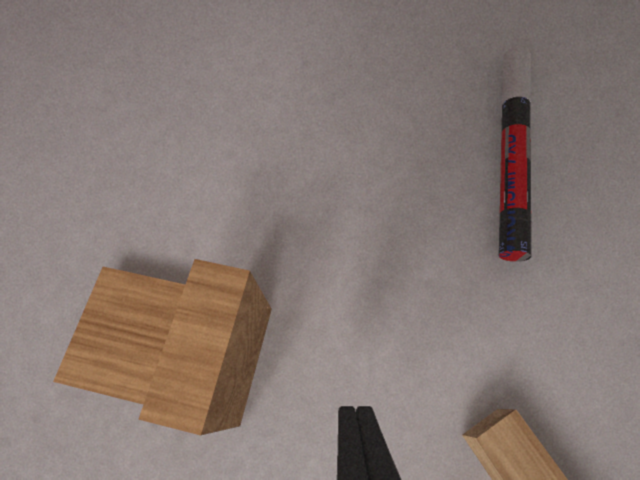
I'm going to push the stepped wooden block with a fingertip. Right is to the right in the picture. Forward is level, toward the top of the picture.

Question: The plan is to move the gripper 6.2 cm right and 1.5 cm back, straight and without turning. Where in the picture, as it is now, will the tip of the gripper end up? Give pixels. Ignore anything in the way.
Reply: [536, 473]

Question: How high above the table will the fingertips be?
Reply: 5.7 cm

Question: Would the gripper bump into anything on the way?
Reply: No.

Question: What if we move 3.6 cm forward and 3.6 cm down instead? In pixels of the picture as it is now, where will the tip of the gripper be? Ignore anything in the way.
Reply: [348, 339]

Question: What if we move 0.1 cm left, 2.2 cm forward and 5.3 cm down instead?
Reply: [345, 372]
